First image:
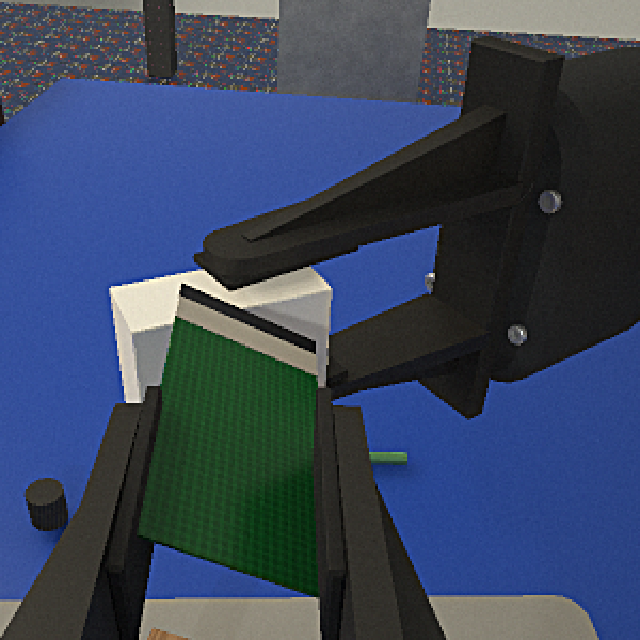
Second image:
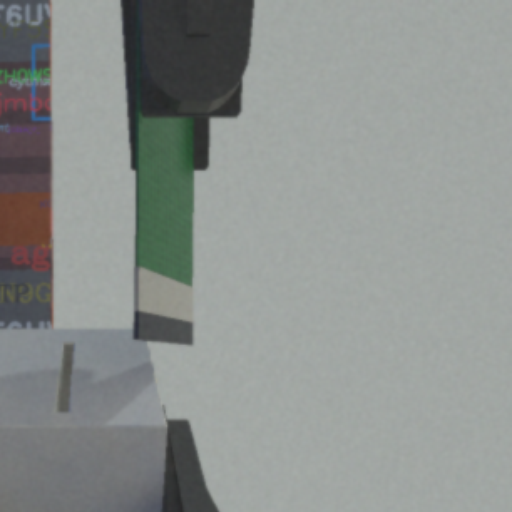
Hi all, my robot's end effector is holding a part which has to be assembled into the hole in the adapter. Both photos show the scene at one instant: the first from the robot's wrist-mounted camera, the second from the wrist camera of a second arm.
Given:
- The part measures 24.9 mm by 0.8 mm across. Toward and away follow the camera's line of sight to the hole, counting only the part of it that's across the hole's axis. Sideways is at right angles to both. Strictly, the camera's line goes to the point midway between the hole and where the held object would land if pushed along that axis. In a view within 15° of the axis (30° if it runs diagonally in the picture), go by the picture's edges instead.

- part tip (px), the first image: x=249, y=314
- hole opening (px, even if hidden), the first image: x=246, y=373
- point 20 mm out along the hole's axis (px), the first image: x=290, y=439
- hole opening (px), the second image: x=65, y=372
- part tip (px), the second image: x=166, y=342
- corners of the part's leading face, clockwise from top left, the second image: x=134, y=340, x=139, y=339, x=192, y=345, x=187, y=345
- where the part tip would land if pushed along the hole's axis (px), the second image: x=164, y=370
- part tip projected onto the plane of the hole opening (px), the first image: x=239, y=301
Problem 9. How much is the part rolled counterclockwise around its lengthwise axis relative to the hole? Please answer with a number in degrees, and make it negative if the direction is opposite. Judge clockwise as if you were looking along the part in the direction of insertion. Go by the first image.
-27
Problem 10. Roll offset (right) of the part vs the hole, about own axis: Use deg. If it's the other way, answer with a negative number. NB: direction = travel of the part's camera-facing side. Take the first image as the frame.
27
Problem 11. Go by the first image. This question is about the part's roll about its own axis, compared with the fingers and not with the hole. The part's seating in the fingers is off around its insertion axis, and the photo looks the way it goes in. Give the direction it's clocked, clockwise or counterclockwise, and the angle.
clockwise, 27°
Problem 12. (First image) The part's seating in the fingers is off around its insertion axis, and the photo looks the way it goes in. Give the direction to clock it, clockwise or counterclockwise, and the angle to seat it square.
counterclockwise, 27°
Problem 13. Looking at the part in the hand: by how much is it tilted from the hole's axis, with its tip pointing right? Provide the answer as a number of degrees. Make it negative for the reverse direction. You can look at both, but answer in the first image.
21
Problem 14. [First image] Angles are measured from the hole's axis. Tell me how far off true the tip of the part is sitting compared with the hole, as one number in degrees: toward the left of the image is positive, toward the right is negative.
-21°
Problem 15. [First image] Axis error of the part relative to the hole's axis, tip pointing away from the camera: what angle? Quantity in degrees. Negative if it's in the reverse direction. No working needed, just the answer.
12
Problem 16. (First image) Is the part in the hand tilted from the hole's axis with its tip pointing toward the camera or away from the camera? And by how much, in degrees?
12 deg away
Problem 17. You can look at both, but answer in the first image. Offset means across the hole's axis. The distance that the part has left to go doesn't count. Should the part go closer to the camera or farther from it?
Farther
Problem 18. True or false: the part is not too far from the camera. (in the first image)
True
